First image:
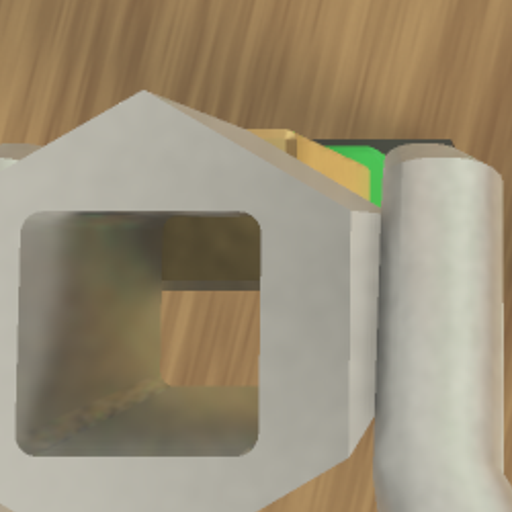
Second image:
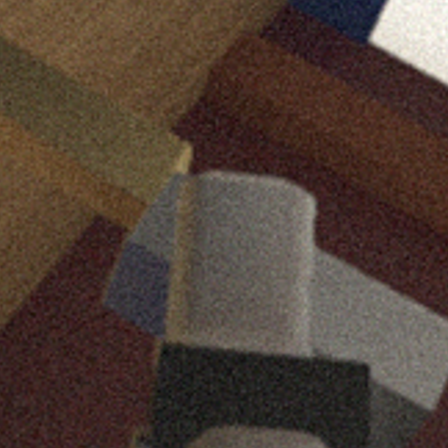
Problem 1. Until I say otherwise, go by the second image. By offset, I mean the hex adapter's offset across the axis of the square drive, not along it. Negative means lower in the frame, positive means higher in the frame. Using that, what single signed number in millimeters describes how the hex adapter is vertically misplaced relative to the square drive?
-5.6 mm
